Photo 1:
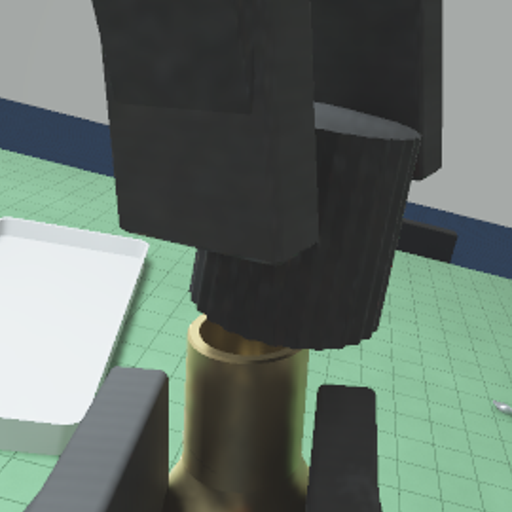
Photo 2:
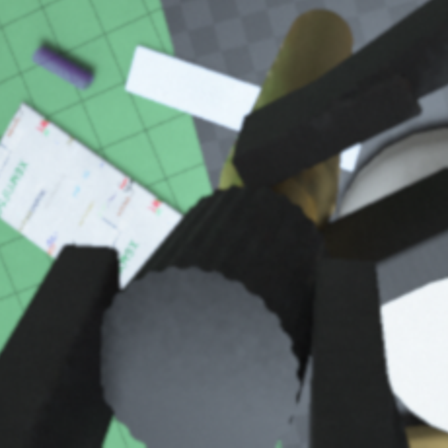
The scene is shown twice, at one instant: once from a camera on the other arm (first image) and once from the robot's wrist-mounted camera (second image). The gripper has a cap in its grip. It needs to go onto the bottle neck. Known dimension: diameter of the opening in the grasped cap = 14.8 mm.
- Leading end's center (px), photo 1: (285, 301)
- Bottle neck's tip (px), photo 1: (249, 329)
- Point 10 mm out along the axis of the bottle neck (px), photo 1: (255, 239)
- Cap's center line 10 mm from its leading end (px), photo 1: (304, 206)
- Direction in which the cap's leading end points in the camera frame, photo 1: [-0.20, 0.97, 0.15]
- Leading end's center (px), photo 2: (250, 263)
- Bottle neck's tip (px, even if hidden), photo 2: (254, 273)
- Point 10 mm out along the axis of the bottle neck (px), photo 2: (239, 327)
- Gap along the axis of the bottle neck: 4.5 mm
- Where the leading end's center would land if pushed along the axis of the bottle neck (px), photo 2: (256, 241)
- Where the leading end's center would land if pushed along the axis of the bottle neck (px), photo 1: (283, 343)

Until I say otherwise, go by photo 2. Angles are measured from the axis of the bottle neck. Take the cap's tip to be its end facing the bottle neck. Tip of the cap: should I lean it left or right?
Left.

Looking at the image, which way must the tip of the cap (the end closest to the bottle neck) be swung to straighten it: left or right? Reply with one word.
left

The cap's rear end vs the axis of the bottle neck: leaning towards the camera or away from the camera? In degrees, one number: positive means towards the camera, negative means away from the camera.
4

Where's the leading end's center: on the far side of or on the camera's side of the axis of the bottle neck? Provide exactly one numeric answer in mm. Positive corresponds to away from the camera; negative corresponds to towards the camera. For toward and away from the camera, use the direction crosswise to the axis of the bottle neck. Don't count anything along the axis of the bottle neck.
-4.3

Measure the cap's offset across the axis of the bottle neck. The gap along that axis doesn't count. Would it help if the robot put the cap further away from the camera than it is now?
Yes

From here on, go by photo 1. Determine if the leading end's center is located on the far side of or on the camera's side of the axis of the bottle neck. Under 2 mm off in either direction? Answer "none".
Camera's side

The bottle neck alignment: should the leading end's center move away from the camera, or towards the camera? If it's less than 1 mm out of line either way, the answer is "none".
Away

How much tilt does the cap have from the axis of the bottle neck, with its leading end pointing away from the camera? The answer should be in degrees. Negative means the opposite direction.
-1

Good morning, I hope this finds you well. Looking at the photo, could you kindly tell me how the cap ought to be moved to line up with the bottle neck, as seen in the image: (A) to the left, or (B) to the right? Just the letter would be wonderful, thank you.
A

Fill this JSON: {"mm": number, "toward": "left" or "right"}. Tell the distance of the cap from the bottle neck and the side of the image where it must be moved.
{"mm": 3.5, "toward": "left"}
